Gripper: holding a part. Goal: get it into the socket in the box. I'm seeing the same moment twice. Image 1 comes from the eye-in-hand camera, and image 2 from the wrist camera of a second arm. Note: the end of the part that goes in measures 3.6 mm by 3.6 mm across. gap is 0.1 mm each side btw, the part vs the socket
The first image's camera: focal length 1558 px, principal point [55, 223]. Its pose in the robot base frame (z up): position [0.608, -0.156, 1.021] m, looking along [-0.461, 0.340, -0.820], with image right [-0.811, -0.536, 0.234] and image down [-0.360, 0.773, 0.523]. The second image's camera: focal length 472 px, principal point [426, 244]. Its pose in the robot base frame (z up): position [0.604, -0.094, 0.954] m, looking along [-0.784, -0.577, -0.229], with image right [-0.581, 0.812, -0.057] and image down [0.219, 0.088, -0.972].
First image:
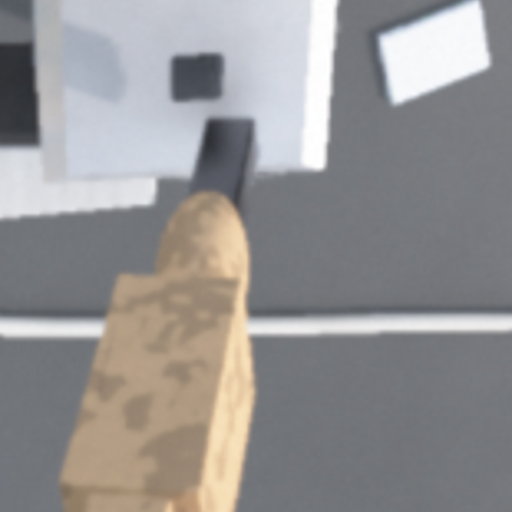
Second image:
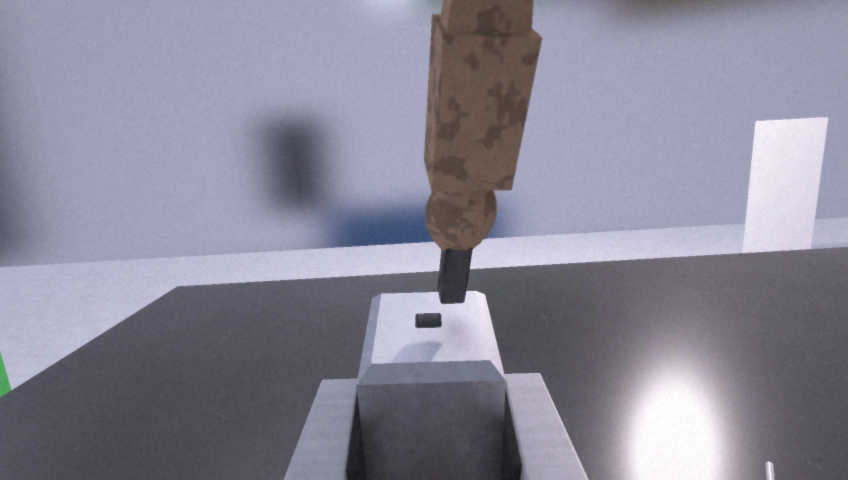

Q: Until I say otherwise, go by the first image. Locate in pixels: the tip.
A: [232, 137]
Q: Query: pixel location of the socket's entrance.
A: [196, 77]
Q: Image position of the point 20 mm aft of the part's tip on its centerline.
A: [189, 327]
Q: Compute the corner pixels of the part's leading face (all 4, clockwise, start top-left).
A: [204, 116], [256, 116], [260, 158], [209, 157]
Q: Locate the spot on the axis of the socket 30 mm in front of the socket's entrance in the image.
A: [260, 344]
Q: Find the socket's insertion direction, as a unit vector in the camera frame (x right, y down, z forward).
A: [-0.04, -0.57, 0.82]
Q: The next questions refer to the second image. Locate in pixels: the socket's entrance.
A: [428, 320]
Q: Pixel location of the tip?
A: [450, 295]
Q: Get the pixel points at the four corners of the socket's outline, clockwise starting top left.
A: [415, 313], [441, 312], [442, 327], [415, 328]
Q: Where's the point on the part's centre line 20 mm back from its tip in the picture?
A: [465, 178]
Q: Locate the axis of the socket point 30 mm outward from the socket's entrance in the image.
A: [421, 107]
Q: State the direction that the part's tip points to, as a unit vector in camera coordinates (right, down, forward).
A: [-0.06, 0.77, 0.64]
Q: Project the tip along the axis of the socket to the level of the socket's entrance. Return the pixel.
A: [450, 311]
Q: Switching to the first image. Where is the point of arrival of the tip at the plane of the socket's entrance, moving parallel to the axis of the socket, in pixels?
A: [227, 117]
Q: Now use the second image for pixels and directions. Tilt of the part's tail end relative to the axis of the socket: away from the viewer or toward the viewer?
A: toward
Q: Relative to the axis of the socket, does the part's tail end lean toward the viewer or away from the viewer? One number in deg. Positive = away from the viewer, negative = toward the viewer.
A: -15
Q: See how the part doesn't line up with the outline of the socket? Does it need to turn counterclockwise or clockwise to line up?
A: clockwise
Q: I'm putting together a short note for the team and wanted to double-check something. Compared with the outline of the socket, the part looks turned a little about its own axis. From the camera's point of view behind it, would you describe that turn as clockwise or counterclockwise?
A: Counterclockwise
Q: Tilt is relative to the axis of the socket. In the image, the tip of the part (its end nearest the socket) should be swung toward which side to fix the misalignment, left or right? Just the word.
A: right
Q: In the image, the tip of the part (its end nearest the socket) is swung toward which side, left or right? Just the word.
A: left
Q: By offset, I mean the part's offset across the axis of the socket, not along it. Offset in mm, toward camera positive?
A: -2.4 mm
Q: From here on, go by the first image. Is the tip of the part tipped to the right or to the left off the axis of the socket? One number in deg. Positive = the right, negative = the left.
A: 16
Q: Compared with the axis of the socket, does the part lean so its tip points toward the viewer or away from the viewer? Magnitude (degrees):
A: 1 deg toward
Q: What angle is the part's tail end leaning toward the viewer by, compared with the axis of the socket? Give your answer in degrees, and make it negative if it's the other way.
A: -1
